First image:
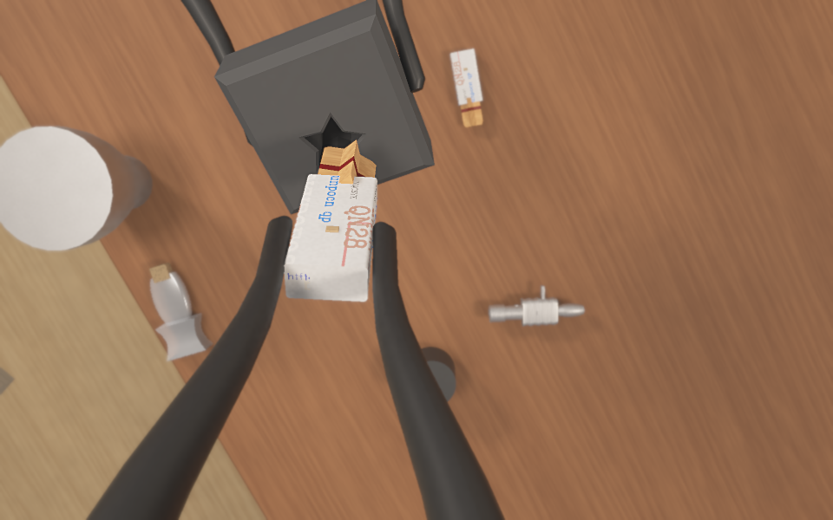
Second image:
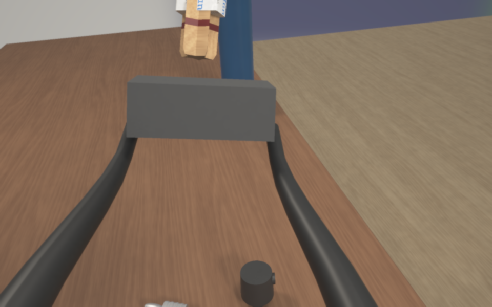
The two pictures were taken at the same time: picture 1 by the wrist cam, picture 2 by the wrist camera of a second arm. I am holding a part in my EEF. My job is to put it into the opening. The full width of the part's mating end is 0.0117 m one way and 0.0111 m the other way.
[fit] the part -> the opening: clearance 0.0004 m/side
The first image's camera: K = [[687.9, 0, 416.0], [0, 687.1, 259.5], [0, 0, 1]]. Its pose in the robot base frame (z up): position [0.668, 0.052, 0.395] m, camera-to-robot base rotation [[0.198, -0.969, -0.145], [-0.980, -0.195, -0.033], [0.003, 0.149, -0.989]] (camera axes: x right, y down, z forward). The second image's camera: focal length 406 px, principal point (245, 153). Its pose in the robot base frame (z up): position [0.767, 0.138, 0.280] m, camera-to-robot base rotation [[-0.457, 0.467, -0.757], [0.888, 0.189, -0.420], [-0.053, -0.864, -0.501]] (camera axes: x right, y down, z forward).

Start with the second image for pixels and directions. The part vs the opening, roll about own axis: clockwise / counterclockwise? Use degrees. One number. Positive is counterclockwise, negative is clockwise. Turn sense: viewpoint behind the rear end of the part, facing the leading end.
-23
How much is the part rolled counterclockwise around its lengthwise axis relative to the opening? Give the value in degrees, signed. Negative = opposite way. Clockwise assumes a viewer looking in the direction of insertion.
-23
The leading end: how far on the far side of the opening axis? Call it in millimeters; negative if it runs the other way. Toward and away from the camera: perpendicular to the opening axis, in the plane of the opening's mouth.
1
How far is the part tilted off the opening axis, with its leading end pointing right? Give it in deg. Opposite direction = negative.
-3
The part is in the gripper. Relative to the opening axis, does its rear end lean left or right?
Right
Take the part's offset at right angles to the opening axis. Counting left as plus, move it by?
-4 mm
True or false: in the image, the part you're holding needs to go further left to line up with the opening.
False
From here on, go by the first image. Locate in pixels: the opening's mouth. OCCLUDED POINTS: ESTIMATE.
(333, 145)
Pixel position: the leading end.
(348, 160)
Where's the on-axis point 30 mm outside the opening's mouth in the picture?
(326, 213)
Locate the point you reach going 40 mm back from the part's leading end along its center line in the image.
(328, 271)
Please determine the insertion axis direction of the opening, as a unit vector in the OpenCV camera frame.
[-0.05, -0.58, 0.82]
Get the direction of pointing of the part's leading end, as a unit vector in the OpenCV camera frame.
[0.01, -0.60, 0.80]
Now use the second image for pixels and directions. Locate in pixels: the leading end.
(196, 57)
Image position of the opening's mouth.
(207, 86)
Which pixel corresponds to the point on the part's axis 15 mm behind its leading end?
(200, 8)
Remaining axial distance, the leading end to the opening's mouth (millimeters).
9 mm
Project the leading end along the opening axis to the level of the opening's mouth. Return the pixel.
(196, 85)
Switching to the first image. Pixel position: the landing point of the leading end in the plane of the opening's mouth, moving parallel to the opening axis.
(349, 142)
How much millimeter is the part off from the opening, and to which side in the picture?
4 mm to the right
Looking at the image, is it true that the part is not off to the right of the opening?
No
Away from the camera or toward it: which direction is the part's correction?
Away from the camera.
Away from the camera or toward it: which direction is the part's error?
Toward the camera.
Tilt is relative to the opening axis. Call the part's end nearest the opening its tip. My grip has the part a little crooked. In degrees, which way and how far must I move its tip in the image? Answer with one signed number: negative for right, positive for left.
3°
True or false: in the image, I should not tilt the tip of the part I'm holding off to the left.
False
